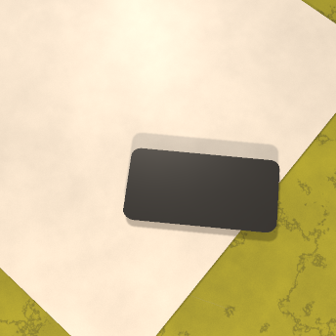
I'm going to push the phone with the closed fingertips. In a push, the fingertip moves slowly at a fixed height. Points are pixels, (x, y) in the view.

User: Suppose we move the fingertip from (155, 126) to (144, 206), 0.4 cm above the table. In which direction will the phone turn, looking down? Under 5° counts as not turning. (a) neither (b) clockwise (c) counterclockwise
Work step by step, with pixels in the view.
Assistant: In the view, it goes mostly down.
The center of mass is at (202, 189).
The push's line passes left of the center of mass.
Pushing down, left of the center of mass, turns it counterclockwise.
Answer: c
